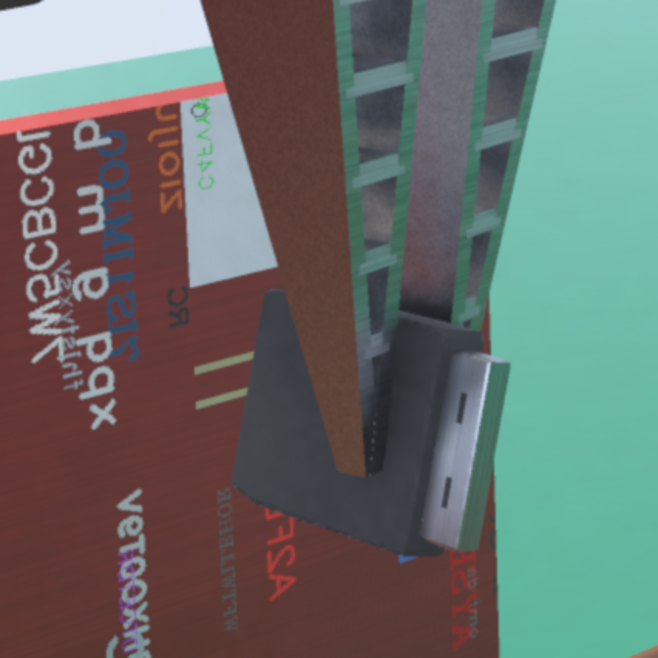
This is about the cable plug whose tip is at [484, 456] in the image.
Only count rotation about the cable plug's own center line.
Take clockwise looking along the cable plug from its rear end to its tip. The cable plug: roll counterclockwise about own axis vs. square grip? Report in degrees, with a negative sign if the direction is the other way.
15

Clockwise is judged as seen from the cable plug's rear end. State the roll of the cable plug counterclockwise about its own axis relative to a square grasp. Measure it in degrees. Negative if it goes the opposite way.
15
